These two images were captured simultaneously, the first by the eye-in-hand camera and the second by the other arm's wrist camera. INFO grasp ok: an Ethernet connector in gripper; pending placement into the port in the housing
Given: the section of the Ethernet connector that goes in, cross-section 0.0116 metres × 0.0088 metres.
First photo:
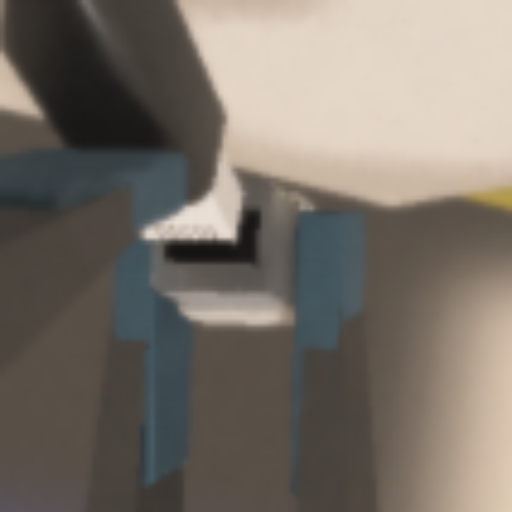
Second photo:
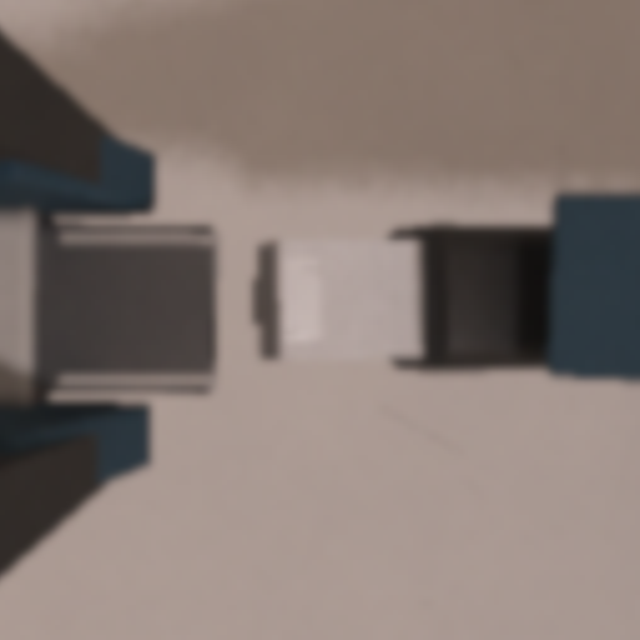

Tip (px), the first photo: (194, 217)
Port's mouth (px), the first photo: (212, 234)
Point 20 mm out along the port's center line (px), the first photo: (166, 204)
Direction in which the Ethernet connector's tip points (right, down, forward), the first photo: [0.22, 0.60, 0.77]
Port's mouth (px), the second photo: (214, 309)
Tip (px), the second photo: (268, 300)
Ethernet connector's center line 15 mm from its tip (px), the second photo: (409, 298)
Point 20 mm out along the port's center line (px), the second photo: (422, 312)
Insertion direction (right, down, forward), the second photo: [-1.00, -0.01, -0.01]
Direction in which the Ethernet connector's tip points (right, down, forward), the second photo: [-0.94, 0.01, -0.33]
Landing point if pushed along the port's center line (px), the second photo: (215, 299)
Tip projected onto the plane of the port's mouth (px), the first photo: (205, 224)
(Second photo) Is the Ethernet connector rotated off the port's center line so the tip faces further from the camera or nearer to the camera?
Nearer
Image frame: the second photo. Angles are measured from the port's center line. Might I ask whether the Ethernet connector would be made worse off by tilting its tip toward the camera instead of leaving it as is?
Yes
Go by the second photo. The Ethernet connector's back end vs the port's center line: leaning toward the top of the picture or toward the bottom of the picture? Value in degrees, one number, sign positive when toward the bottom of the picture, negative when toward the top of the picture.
-1
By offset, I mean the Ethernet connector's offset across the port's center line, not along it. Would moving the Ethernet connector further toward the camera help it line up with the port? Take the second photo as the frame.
Yes
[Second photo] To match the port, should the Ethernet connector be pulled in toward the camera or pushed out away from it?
Pulled in
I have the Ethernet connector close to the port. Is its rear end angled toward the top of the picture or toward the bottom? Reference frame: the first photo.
Top
